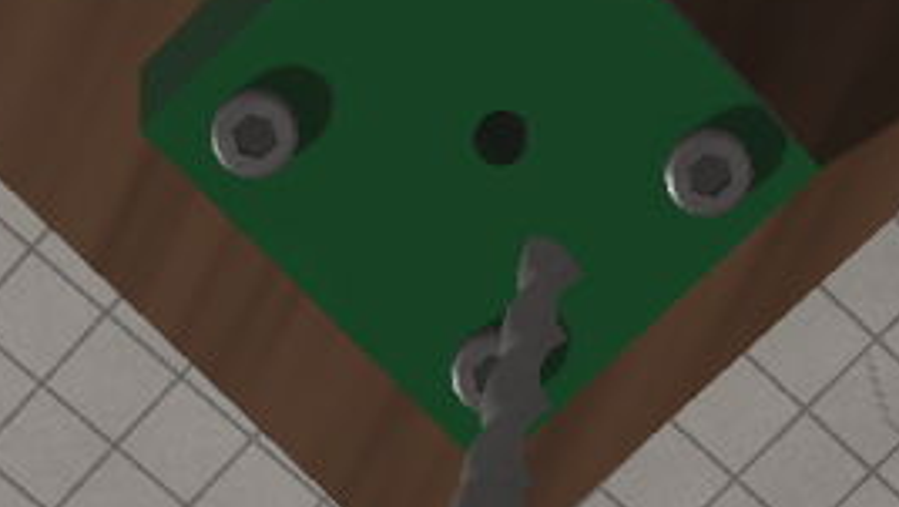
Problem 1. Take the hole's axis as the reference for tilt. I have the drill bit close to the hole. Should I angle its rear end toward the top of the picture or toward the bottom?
Top

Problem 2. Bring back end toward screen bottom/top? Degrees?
Toward screen top, 8°

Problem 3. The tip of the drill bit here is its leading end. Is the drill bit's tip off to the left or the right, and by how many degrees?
The right, 12°

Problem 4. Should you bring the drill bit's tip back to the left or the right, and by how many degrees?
The left, 12°
